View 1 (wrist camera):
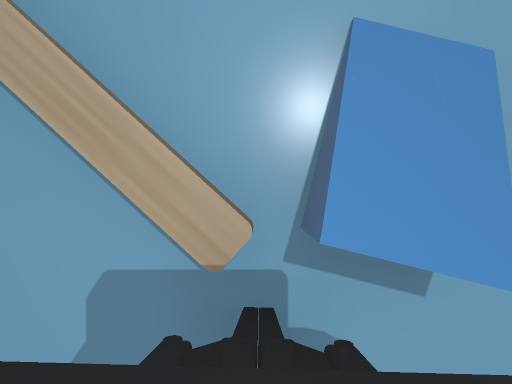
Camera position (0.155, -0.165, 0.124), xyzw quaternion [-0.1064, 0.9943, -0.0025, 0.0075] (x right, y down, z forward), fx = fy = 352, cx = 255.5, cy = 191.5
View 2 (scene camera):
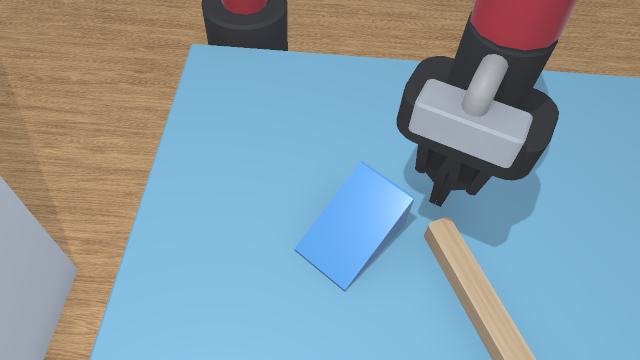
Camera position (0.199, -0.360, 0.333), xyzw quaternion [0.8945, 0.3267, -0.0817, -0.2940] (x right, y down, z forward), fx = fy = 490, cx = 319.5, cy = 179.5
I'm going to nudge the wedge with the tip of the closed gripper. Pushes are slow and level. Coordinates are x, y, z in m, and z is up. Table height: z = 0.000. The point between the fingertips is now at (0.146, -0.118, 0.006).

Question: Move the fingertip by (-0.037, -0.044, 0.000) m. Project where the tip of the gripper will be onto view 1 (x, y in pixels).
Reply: (394, 230)

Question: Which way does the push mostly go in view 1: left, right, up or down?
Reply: right

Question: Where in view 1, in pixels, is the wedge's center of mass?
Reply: (402, 167)

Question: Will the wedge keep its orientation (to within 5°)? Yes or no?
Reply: No
